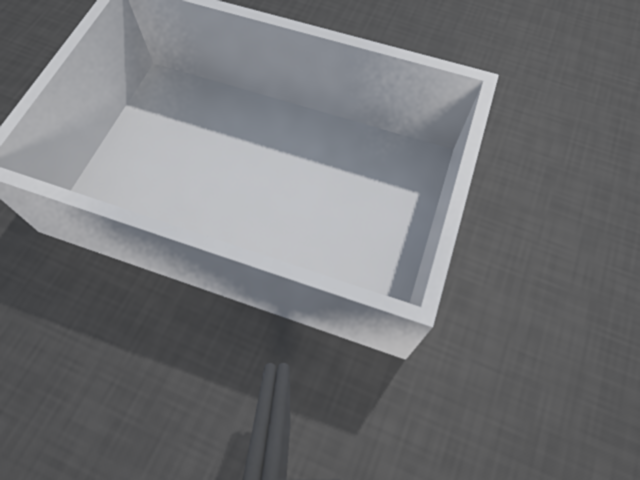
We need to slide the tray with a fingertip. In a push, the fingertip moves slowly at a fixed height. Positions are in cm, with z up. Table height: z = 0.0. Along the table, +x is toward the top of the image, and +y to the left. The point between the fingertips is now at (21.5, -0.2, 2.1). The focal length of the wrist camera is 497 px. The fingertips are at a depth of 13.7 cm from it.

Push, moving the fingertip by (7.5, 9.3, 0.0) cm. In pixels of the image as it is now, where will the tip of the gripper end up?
(7, 164)

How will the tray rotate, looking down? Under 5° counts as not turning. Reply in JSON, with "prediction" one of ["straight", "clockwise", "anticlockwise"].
{"prediction": "clockwise"}
